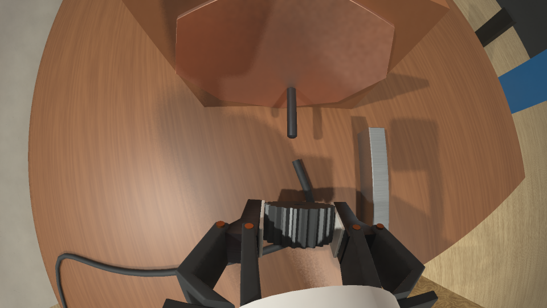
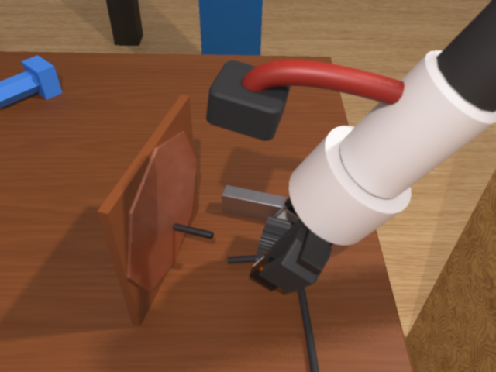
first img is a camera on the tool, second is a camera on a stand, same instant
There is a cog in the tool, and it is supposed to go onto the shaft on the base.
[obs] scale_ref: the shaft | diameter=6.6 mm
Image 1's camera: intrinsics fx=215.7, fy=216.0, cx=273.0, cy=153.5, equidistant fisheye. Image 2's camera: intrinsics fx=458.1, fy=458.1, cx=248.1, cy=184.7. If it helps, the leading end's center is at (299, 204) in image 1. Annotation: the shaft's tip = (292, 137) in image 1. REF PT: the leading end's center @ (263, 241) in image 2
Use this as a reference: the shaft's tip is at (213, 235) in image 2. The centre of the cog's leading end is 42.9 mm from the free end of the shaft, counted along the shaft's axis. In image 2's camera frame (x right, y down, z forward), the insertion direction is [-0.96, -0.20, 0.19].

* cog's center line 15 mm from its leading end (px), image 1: (298, 227)
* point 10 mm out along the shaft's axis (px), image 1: (292, 153)
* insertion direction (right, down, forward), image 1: [0.01, -0.99, 0.14]
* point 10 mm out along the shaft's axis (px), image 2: (224, 238)
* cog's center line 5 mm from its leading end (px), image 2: (269, 243)
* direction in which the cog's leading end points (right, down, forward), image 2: [-0.95, -0.25, 0.20]
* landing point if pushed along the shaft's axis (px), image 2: (214, 229)
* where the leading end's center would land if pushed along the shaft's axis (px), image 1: (299, 136)
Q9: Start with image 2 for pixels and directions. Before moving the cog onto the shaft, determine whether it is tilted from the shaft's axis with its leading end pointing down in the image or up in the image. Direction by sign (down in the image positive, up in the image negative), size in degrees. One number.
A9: -2.7
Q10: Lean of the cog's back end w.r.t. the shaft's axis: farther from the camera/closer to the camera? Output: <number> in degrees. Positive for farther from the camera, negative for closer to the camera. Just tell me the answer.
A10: -0.4
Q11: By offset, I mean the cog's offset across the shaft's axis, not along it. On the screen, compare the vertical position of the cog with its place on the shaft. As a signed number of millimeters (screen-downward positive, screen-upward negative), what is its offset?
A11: -5.1 mm
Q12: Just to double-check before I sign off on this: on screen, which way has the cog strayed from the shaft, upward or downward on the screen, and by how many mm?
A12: Upward, 5.1 mm
